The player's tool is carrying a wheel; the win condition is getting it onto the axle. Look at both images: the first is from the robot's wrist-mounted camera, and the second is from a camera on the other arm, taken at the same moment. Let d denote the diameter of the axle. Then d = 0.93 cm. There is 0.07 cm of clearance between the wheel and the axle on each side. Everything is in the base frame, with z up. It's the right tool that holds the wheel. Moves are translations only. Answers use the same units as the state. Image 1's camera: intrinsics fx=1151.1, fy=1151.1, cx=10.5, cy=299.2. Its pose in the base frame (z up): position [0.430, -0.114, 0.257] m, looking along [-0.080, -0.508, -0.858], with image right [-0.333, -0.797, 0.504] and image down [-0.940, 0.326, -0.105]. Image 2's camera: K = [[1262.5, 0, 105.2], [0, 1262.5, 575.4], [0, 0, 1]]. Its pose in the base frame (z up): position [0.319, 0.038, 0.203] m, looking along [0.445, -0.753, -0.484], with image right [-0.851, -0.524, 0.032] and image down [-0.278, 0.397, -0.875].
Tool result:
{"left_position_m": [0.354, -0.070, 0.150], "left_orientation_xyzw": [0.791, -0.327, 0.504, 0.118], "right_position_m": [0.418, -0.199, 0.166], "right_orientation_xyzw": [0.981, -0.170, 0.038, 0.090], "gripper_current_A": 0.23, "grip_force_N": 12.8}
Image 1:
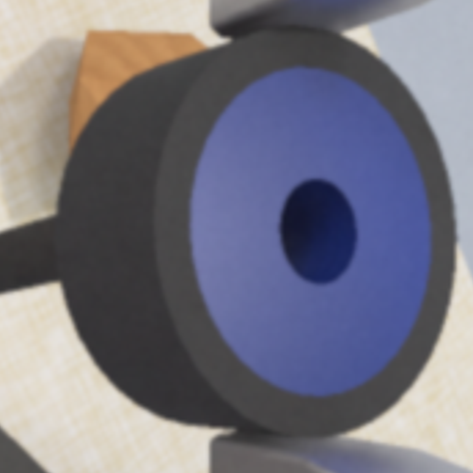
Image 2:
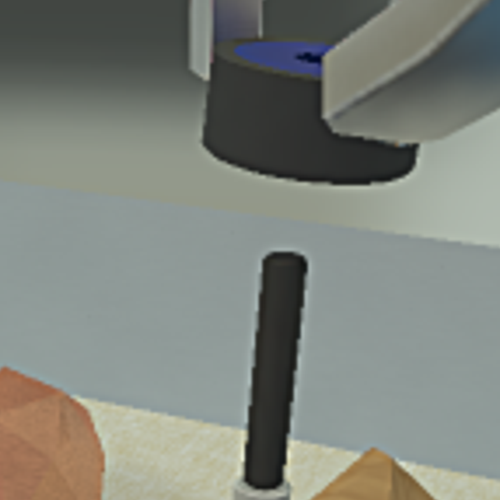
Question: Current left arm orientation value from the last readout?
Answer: [0.791, -0.327, 0.504, 0.118]

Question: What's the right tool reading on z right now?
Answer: 0.166 m

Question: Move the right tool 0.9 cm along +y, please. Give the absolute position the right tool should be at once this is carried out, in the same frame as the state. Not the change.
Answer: [0.418, -0.190, 0.166]
